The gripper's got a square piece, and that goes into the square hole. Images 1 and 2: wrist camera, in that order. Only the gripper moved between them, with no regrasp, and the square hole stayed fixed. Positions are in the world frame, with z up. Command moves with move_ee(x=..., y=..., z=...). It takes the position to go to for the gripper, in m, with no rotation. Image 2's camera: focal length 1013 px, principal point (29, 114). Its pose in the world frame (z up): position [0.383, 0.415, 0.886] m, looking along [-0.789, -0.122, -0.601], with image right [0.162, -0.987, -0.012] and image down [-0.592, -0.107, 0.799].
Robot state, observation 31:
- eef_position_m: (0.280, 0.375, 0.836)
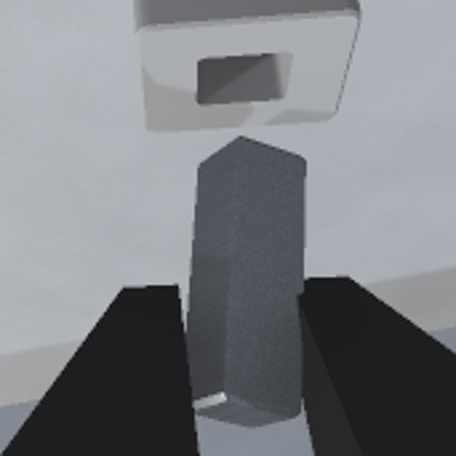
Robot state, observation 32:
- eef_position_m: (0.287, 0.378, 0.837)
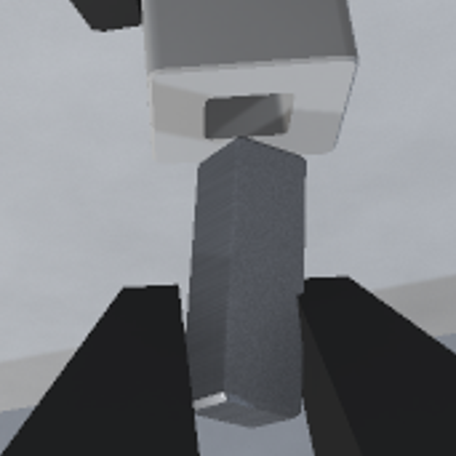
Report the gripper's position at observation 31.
(0.280, 0.375, 0.836)

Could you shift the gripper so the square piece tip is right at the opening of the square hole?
move_ee(x=0.290, y=0.379, z=0.834)

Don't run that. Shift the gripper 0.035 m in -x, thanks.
move_ee(x=0.252, y=0.378, z=0.837)
